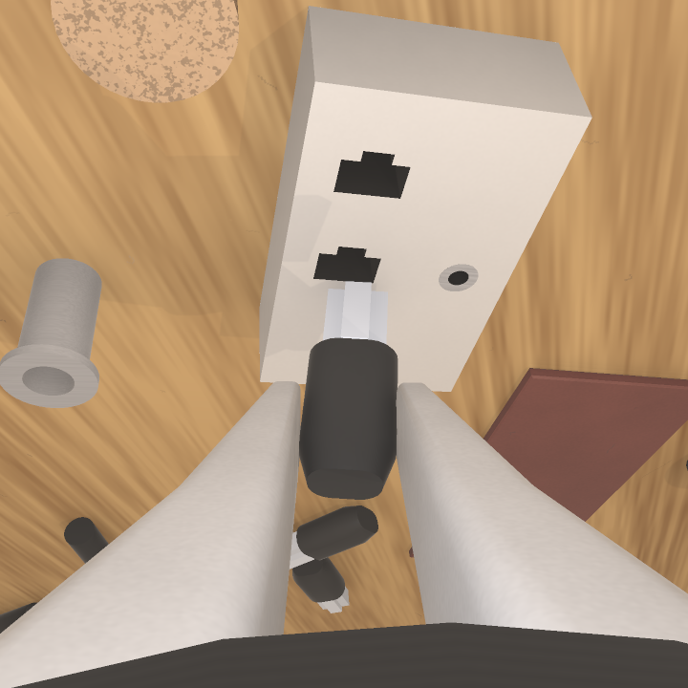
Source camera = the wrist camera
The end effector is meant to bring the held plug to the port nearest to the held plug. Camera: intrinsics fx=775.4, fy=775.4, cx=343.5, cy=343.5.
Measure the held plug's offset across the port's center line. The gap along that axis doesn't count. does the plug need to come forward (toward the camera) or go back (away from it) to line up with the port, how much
forward, 6 mm
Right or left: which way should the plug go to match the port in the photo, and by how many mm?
Left, 1 mm
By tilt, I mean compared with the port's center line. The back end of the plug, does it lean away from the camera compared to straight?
No
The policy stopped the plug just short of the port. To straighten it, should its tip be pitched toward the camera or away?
Its tip should be pitched toward the camera.
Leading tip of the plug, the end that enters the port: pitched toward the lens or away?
Away
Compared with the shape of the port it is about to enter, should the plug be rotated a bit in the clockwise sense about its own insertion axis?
Yes
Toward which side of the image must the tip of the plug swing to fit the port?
Left
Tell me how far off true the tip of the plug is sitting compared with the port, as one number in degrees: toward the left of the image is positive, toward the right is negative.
-7°
